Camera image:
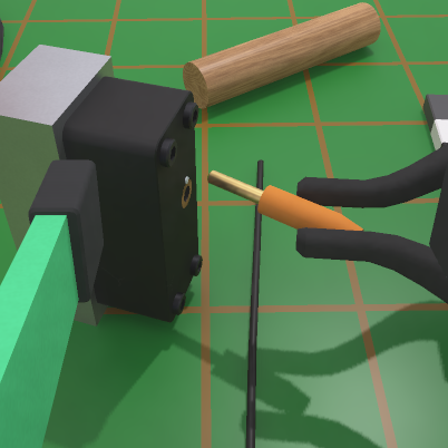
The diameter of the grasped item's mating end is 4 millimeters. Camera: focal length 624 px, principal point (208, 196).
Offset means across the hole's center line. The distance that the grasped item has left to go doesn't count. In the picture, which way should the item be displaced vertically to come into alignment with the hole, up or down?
Down
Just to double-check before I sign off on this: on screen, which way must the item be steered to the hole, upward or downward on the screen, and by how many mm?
Downward, 6 mm
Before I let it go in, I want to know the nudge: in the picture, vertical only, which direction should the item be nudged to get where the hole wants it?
Down
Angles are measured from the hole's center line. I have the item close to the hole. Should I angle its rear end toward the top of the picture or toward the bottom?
Top
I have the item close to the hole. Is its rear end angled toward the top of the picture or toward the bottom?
Bottom
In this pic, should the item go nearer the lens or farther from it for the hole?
Nearer
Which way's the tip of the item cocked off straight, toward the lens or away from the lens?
Away
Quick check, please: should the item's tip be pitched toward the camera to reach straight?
Yes
